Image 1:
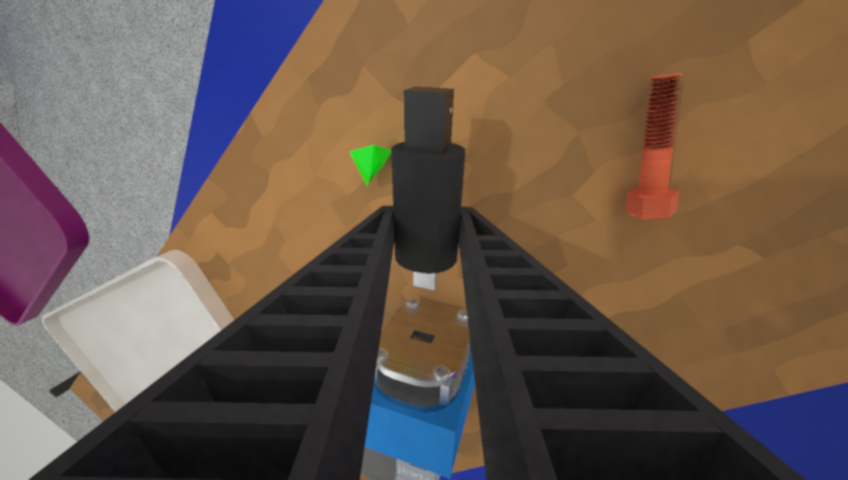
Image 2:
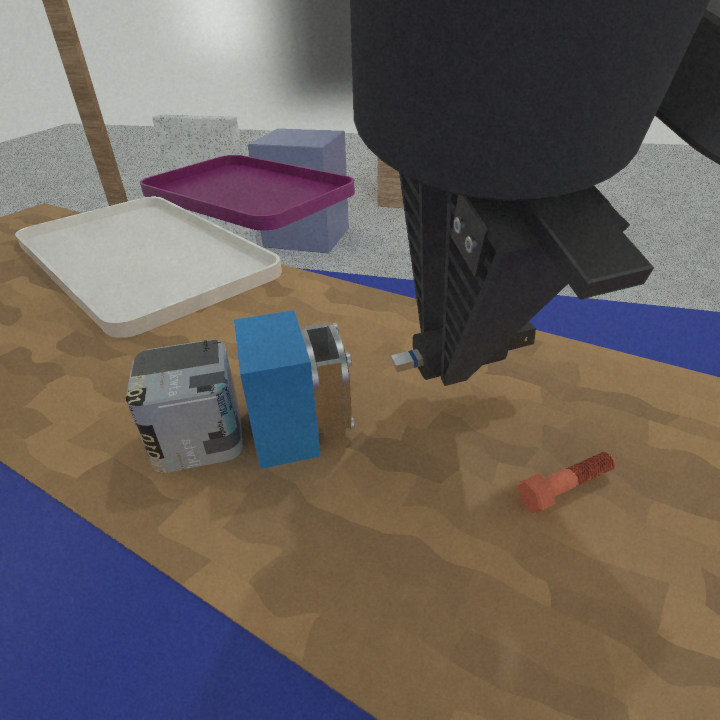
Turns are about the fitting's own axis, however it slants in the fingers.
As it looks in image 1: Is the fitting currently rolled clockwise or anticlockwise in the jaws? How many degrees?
Clockwise, 18°
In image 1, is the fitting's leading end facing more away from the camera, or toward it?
Away
